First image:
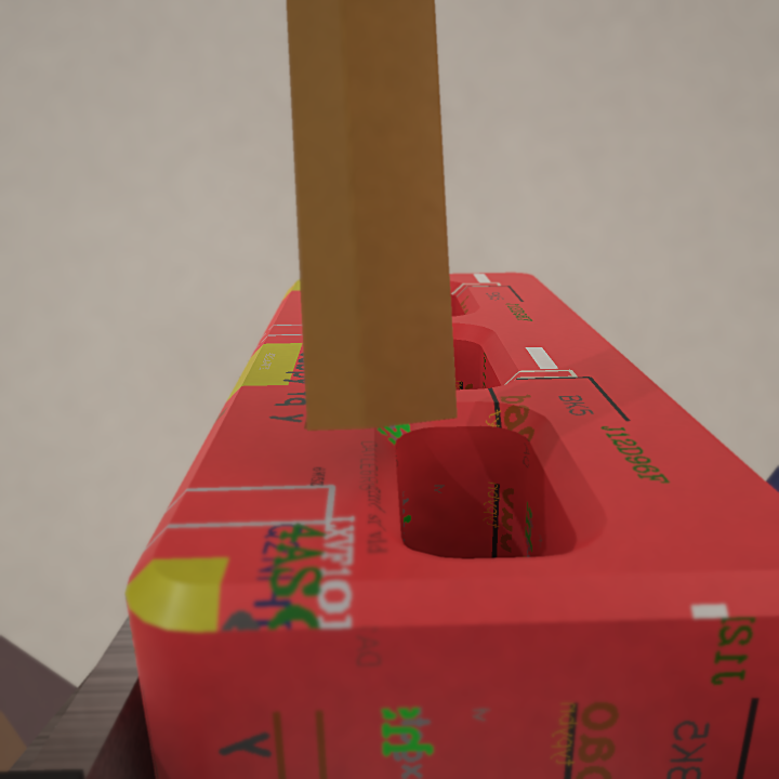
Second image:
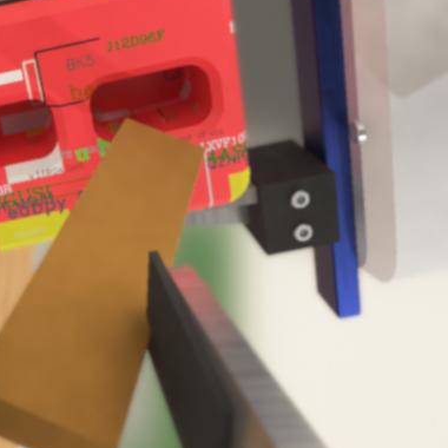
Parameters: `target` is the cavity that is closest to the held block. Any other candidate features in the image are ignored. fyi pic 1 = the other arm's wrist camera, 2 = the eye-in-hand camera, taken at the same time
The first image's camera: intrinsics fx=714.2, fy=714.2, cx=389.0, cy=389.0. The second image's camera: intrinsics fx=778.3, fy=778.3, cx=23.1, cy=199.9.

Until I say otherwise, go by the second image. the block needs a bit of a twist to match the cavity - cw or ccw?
ccw
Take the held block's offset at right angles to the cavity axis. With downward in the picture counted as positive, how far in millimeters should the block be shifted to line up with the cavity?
-6.7 mm
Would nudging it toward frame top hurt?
No
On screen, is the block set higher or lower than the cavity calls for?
lower
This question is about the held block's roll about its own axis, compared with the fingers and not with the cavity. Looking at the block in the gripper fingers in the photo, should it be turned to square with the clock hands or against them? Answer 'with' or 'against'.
against
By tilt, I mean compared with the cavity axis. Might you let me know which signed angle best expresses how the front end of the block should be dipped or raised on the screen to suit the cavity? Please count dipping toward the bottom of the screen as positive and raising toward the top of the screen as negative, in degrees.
+6°
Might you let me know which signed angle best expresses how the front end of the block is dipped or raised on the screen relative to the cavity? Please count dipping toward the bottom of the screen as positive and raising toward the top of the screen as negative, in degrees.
-6°
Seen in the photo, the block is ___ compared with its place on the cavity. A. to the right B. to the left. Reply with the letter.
A
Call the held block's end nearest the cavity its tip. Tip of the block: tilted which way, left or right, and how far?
20° to the right
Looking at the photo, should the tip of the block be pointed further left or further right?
It should be pointed further left.
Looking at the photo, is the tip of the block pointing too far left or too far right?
It's pointing too far right.
